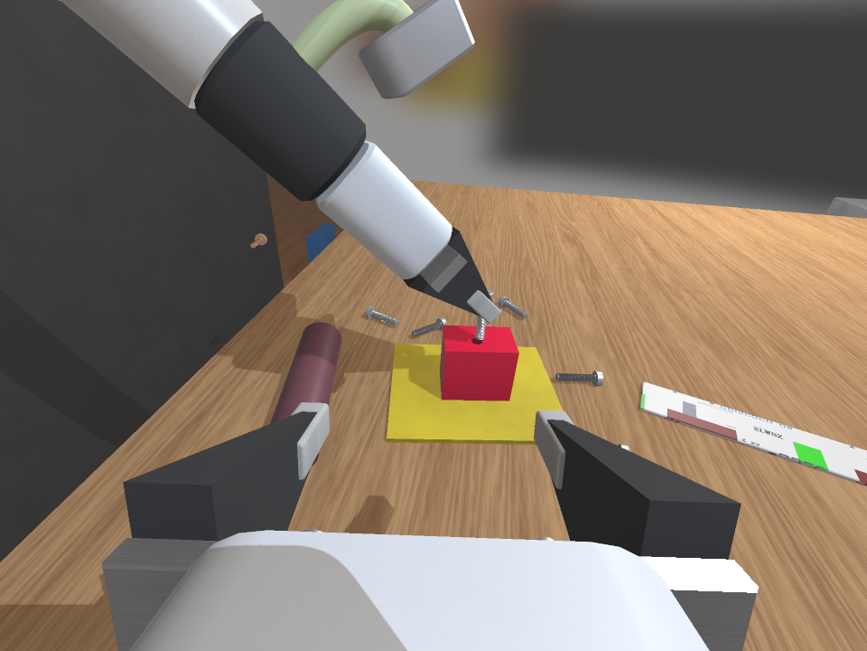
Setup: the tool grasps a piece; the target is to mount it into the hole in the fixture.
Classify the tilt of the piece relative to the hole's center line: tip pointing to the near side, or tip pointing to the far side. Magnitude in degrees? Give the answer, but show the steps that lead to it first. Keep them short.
If it were straight, the piece would be seen about 57° from end-on
It's seen about 61° from end-on
Its top leans 61 - 57 = 4° to the far side, so its tip points to the near side
So: 4° to the near side

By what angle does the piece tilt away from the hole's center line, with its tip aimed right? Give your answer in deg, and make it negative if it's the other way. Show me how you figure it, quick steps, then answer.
Tip at x=479, y=337
10 mm back along its center line: x=481, y=324
If it were straight, that would be at x=481, y=325
The difference has a component of 0.6 px left
At about 1.54 px/mm, that's 0.6 / 1.54 = 0.4 mm
Its top leans asin(0.4 / 10) = 2° that way, so its tip points right
So: 2
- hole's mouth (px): x=476, y=341
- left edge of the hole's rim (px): x=471, y=340
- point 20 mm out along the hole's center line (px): x=480, y=315
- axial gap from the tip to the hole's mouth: 2.5 mm
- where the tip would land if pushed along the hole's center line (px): x=479, y=340
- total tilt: 5°
